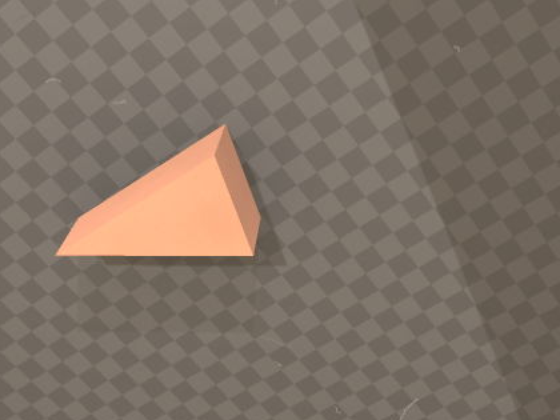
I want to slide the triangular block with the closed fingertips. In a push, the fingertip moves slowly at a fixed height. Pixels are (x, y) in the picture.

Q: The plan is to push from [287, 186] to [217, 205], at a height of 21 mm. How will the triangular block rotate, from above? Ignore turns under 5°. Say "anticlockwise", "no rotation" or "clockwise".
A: no rotation
